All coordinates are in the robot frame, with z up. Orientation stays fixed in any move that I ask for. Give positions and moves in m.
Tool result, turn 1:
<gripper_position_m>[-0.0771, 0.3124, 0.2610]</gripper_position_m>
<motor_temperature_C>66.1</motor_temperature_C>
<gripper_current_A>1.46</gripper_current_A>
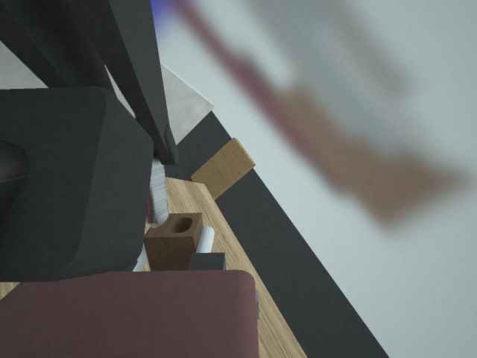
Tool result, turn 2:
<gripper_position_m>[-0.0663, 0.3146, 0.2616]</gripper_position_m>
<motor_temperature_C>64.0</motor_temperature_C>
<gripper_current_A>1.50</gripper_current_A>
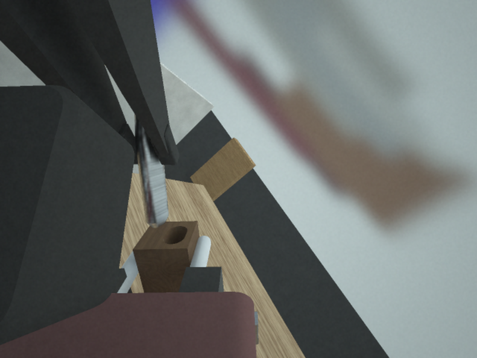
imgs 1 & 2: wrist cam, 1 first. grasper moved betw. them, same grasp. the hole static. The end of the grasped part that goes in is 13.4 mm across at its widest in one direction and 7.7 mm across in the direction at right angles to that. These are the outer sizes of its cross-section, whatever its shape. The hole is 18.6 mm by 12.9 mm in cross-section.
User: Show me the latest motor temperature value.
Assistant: 64.0 C
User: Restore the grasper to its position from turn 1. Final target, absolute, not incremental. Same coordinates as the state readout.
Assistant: [-0.0771, 0.3124, 0.2610]
